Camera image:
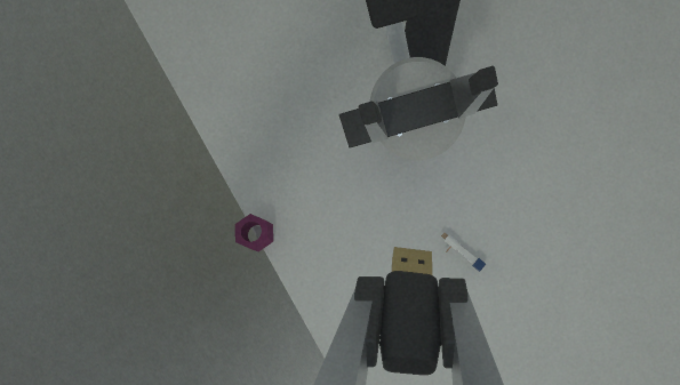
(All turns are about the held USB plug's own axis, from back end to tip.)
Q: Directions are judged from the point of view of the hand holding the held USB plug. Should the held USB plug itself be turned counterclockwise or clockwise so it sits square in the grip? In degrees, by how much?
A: 7.8° counterclockwise
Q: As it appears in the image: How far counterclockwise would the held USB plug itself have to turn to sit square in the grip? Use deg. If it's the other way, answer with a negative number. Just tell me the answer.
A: +7.8
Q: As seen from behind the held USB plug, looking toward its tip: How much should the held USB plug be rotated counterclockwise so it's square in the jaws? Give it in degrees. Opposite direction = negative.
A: +7.8
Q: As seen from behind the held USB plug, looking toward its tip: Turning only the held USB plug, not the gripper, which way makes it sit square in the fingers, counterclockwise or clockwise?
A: Counterclockwise
